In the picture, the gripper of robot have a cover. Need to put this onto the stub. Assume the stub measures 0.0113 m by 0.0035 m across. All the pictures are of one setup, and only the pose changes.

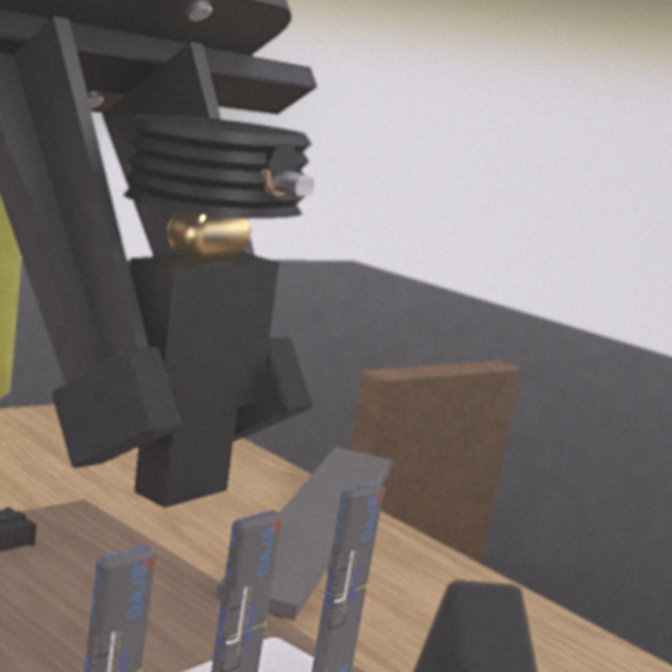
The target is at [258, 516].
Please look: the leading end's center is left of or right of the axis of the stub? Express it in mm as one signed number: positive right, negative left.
-14.8

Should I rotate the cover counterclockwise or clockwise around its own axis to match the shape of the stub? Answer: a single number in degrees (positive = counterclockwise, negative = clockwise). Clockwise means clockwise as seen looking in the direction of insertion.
0.0

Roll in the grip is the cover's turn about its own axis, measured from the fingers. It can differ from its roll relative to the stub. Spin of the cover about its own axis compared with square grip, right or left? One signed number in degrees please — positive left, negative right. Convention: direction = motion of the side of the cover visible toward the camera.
0.0

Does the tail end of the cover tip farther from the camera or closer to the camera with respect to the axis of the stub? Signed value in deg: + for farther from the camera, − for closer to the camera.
-1.3

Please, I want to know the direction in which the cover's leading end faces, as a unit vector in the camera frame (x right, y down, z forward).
[-0.10, 0.96, 0.27]

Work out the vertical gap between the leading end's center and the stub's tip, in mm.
1.2 mm

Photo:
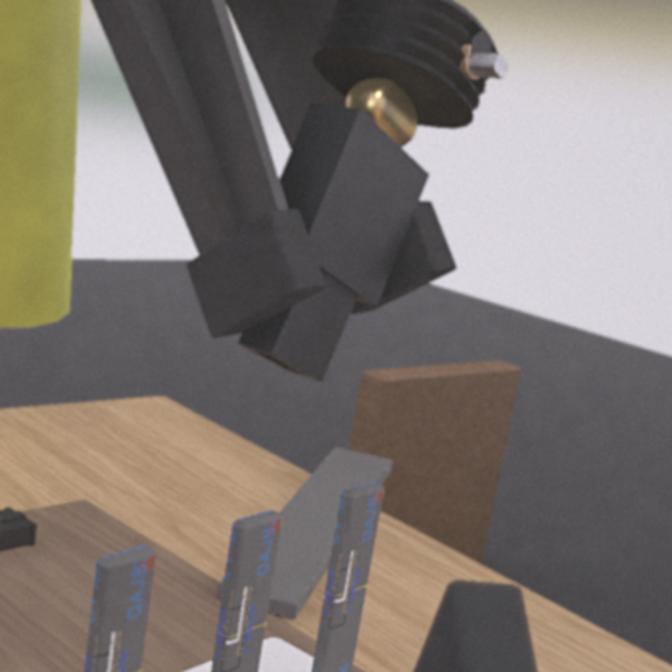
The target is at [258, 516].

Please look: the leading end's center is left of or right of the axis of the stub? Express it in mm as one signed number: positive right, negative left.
-0.2

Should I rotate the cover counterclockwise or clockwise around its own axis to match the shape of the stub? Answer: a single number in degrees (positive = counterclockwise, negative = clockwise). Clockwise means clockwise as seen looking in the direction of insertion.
0.0

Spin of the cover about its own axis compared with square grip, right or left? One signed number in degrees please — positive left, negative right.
-0.4

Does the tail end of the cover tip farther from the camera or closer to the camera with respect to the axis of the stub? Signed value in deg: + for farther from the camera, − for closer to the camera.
19.6

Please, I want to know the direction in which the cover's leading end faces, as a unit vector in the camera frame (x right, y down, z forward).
[-0.38, 0.92, -0.07]

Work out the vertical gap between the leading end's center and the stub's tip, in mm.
28.5 mm

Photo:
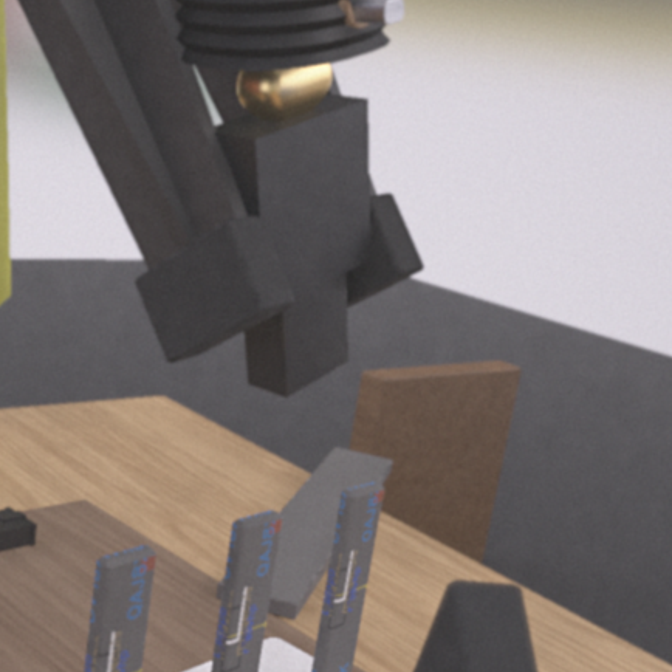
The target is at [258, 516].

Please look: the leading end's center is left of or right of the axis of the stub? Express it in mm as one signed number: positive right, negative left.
3.2

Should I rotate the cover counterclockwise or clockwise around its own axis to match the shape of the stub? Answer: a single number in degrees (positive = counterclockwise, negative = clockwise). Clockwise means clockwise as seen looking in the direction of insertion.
-0.9

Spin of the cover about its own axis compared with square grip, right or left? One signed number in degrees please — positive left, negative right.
2.5

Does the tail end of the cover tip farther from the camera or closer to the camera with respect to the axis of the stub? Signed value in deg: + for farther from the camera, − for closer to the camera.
-12.6

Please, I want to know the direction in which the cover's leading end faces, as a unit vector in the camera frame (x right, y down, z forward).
[0.08, 0.90, 0.43]

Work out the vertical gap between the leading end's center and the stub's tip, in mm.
30.2 mm

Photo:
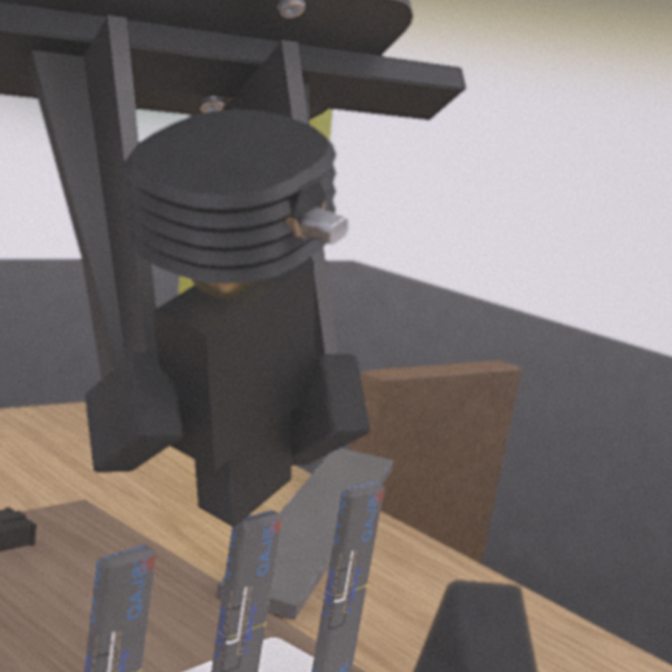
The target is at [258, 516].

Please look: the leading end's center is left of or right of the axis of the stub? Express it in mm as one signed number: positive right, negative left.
-2.9

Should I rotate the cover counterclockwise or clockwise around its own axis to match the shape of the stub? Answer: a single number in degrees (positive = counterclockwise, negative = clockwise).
-3.7

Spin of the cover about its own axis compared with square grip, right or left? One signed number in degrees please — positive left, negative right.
-26.3

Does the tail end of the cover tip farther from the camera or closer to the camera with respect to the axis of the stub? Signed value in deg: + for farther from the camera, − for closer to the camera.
-21.9

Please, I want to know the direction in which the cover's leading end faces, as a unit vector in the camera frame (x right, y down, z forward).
[0.06, 0.82, 0.58]

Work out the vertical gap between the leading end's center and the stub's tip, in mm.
4.7 mm

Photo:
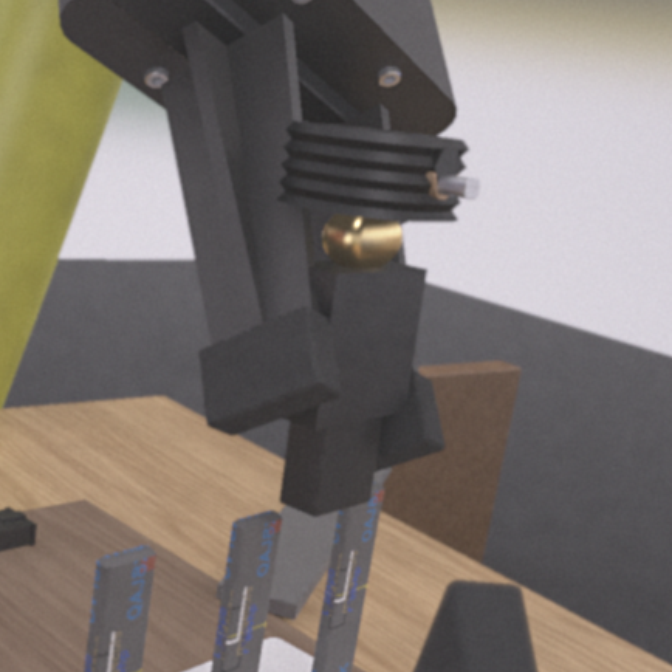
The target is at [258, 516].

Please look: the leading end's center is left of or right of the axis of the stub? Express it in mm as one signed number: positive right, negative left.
11.6

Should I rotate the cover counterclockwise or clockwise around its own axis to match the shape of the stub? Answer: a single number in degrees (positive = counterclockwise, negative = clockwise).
0.0

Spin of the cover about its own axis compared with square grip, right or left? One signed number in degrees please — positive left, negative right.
0.5

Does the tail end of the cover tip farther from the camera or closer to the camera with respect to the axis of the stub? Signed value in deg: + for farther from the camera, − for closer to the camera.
1.1

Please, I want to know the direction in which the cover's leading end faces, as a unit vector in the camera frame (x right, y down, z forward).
[-0.11, 0.97, 0.23]

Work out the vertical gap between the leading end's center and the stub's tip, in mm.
3.6 mm

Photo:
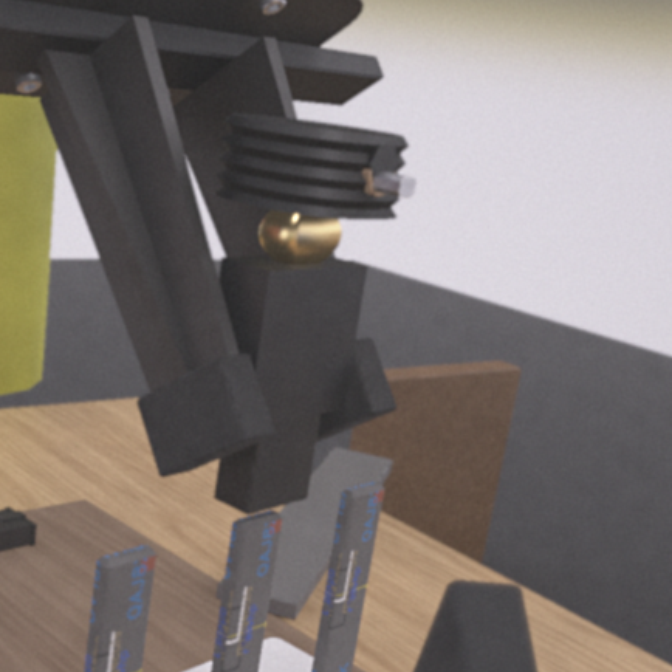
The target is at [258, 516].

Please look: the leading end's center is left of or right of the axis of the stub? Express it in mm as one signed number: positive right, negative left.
0.0

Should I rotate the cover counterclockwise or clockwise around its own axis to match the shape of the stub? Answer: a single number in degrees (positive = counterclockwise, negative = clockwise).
0.0

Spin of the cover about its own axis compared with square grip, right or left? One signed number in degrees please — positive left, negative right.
0.0

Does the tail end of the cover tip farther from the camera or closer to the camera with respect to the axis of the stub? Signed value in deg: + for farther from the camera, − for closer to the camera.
0.0

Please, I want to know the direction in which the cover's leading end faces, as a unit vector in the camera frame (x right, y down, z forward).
[-0.12, 0.96, 0.25]

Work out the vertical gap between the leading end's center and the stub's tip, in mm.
3.4 mm

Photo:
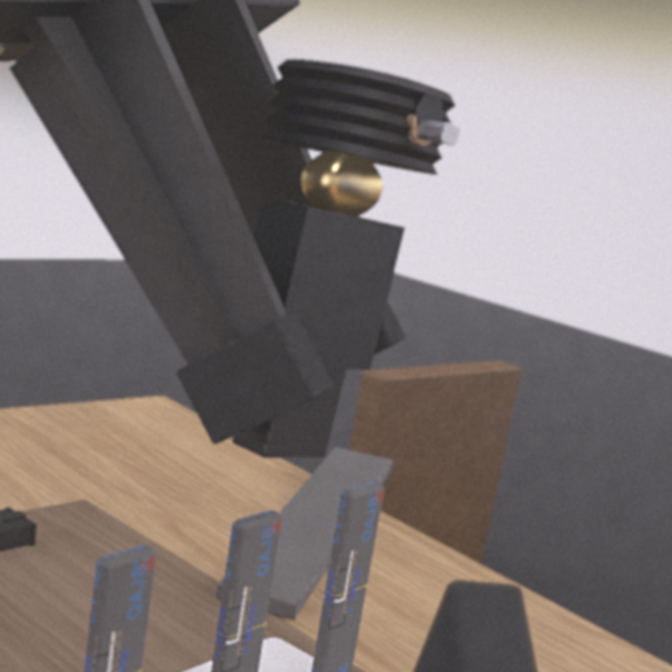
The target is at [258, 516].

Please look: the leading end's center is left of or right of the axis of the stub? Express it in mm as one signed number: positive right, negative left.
1.9

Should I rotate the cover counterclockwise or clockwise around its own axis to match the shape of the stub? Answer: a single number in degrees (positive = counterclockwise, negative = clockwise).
4.0

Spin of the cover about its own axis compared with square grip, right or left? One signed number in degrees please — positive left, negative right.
20.5

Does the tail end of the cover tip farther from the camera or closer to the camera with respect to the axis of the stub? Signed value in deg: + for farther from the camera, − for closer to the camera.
5.4

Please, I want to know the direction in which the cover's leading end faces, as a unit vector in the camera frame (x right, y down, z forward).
[-0.21, 0.96, 0.16]

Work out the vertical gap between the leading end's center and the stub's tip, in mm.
12.4 mm

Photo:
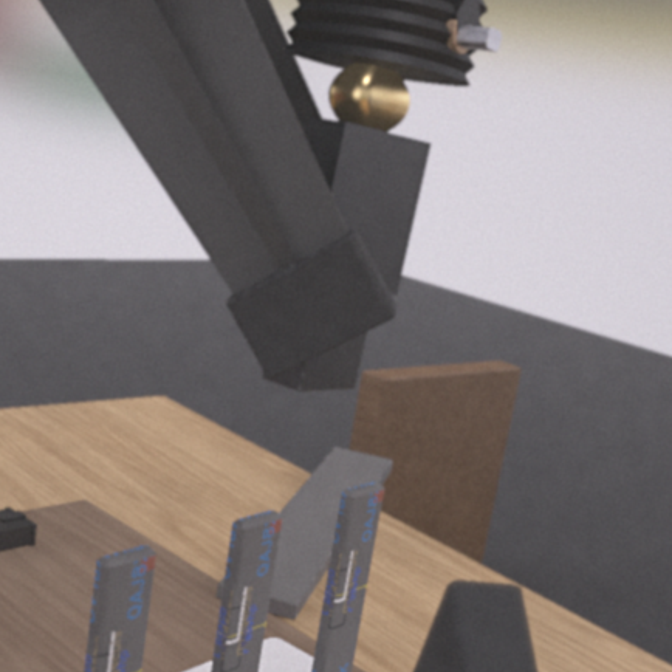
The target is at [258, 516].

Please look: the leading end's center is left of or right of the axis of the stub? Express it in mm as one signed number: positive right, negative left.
5.3

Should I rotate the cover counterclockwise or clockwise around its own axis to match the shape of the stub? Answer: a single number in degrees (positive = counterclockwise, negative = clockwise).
-2.9

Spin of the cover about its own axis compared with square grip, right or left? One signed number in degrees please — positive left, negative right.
31.5

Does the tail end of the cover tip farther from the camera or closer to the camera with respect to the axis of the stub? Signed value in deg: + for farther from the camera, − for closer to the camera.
4.0

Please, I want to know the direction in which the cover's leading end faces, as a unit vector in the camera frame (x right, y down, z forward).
[-0.19, 0.96, 0.19]

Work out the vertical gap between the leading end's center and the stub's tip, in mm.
27.3 mm
